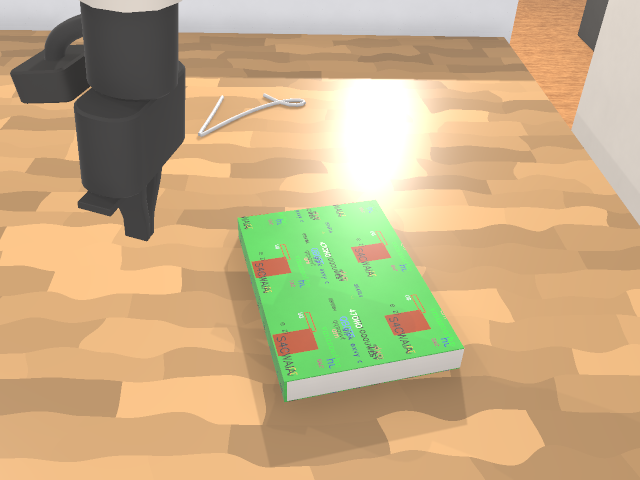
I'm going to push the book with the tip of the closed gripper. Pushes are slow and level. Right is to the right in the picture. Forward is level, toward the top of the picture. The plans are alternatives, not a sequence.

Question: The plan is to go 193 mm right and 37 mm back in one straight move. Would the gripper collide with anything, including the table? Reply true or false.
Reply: false

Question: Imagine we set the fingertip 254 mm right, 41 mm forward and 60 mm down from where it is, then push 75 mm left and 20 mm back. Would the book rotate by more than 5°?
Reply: No.

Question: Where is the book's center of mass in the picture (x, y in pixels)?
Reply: [337, 285]
